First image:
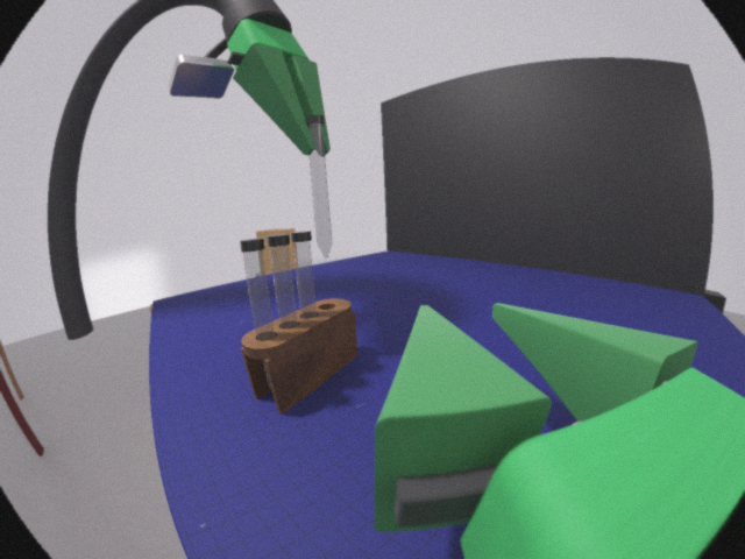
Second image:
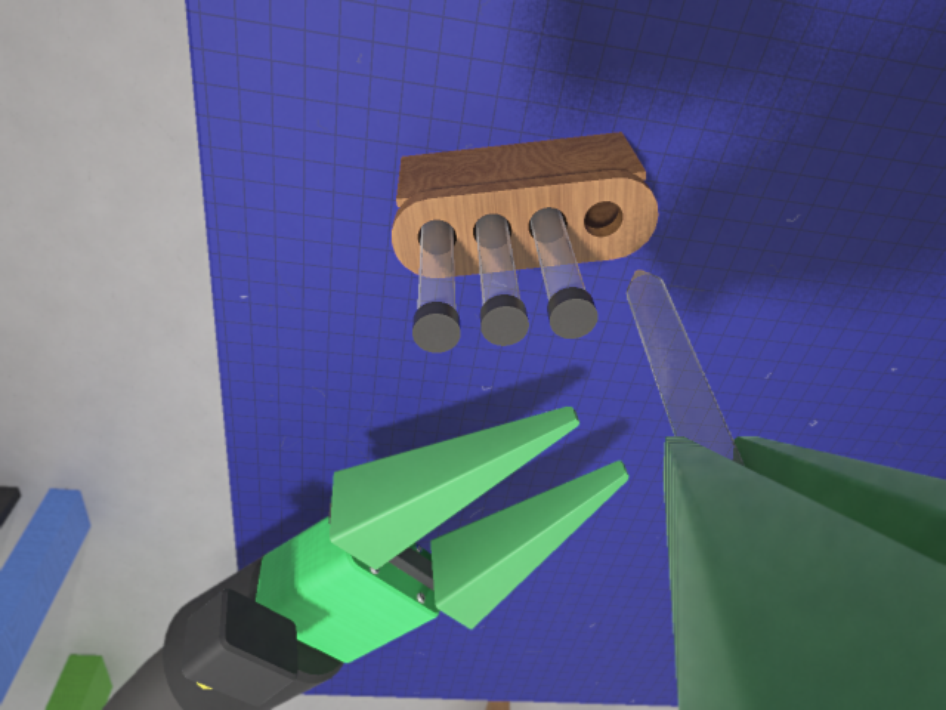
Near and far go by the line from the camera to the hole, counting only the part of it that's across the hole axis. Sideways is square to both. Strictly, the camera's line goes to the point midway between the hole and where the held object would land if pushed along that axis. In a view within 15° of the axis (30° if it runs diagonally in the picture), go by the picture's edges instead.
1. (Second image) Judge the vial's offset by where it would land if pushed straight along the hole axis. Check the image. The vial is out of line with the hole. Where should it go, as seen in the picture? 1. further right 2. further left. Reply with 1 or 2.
2
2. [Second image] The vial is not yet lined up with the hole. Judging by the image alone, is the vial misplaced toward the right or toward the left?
Toward the right
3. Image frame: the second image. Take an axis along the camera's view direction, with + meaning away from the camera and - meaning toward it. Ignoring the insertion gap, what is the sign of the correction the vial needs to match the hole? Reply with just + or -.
-
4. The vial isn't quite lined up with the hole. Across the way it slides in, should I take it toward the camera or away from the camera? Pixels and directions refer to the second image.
toward
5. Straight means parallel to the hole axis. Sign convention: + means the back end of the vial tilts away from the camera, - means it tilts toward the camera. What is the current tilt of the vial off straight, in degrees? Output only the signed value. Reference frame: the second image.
-2
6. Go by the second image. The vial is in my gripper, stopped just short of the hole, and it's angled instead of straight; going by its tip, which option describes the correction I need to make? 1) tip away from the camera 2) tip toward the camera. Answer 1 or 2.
2
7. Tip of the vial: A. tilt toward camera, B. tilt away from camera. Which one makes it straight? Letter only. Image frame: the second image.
A
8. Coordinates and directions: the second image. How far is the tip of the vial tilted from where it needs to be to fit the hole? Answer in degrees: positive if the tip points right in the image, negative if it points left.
+2°
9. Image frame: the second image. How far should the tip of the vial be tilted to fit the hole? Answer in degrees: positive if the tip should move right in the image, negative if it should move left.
-2°
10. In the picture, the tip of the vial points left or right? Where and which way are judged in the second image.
right
